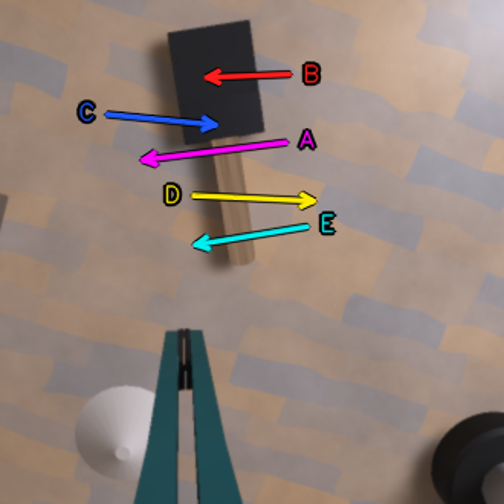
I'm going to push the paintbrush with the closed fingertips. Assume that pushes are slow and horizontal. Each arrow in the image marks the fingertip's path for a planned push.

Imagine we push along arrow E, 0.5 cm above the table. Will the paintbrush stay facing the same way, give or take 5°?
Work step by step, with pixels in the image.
The push goes from [307, 226] to [195, 244].
In the image, it goes mostly left.
The center of mass is at [222, 126].
The push's line passes below the center of mass.
Pushing left, below the center of mass, turns it clockwise.
Answer: No
